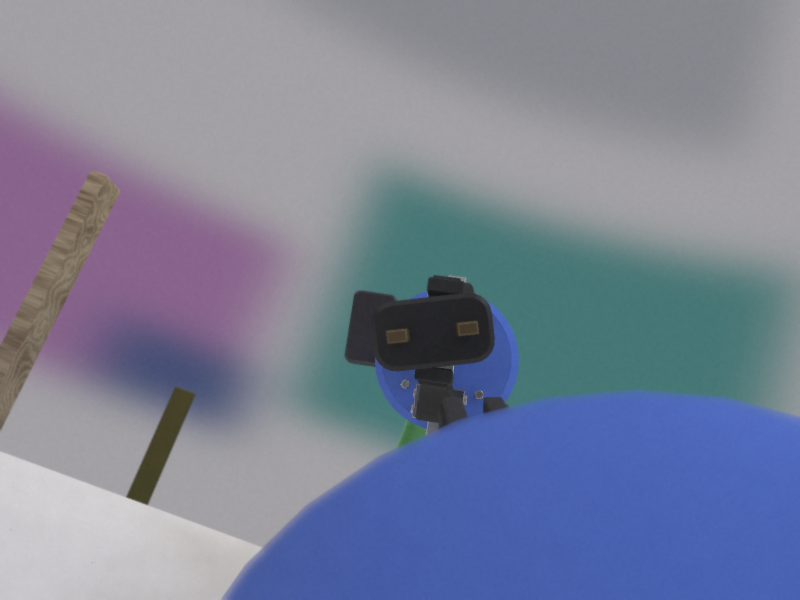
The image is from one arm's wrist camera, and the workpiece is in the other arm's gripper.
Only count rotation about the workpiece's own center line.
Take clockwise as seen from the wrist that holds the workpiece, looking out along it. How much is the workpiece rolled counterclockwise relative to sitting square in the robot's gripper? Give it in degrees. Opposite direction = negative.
-14
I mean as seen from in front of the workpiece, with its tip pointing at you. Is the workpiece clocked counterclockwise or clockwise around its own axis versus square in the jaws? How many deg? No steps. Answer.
Counterclockwise, 14°
